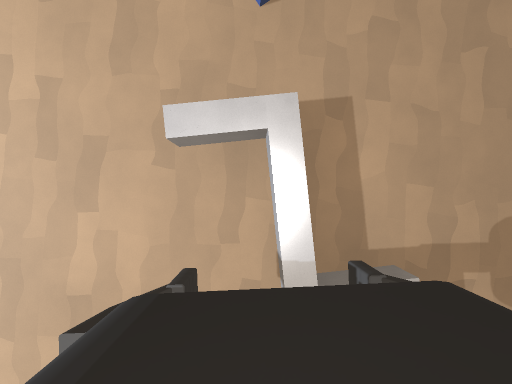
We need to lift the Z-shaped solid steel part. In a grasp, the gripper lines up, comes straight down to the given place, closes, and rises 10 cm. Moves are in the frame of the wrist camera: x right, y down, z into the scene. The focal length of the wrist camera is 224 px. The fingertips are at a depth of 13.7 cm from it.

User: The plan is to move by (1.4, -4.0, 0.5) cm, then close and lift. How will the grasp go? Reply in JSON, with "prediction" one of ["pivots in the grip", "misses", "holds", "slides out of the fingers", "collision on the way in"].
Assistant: {"prediction": "misses"}
